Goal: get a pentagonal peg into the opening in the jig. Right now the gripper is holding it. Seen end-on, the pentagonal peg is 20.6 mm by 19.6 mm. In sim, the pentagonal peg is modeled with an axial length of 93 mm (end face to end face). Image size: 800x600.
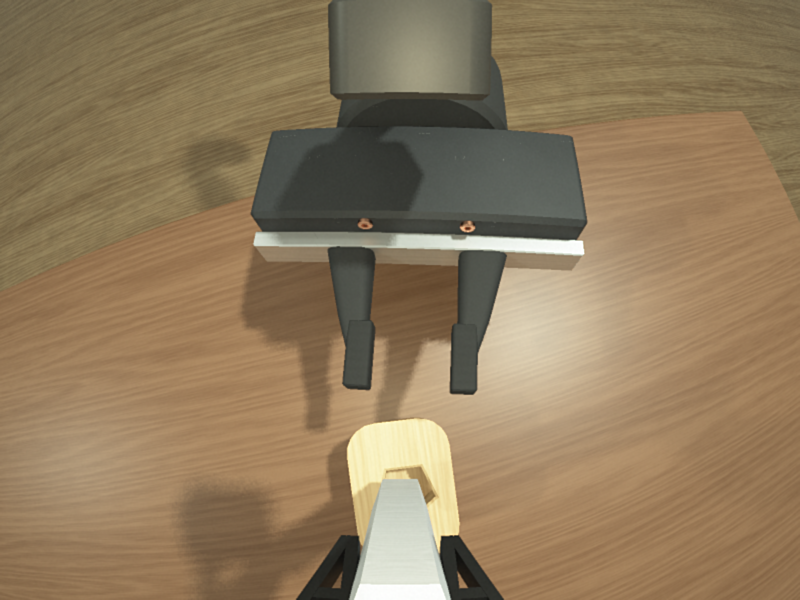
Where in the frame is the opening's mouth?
(406, 491)

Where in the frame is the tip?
(400, 501)

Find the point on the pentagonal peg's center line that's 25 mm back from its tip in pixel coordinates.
(400, 520)

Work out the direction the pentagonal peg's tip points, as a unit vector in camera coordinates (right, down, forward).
[0.00, 0.21, 0.98]

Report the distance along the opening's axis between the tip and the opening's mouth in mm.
Hard to tell from nearly end-on: roughly 13 to 32 mm. A look from the side would settle it.

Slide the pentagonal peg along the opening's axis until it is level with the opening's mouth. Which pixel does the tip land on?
(400, 493)

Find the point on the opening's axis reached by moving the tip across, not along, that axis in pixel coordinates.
(406, 499)

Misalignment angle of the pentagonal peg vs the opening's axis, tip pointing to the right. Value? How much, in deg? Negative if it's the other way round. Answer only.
0

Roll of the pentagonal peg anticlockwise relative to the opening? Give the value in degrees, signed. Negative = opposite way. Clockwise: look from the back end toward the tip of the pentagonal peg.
-7

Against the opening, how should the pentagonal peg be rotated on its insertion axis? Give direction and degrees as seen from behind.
Anticlockwise 7°

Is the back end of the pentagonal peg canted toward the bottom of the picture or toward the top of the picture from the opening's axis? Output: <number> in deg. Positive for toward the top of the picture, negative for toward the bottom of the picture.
-2

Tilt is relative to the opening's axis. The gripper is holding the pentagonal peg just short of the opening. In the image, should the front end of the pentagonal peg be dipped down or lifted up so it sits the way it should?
down
